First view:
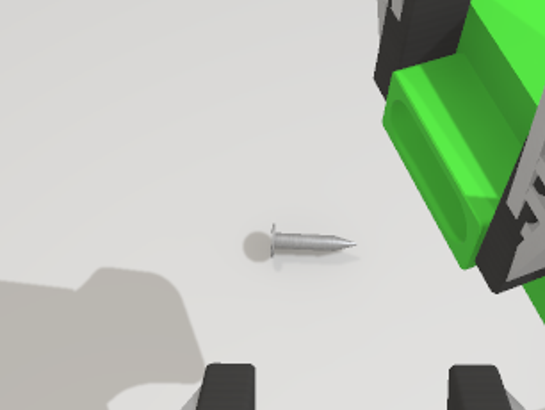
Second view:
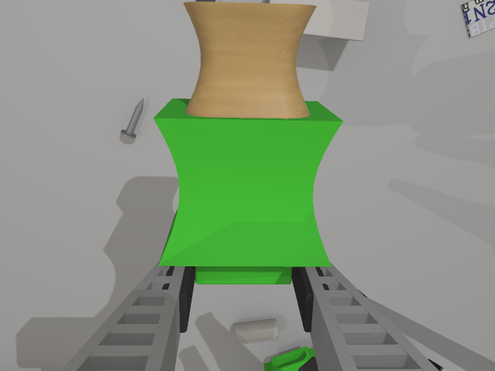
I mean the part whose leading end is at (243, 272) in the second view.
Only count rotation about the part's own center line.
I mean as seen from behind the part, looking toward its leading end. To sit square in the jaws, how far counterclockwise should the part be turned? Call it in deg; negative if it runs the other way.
0
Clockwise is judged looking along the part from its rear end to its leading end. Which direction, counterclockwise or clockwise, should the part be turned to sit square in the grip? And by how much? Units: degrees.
0 degrees
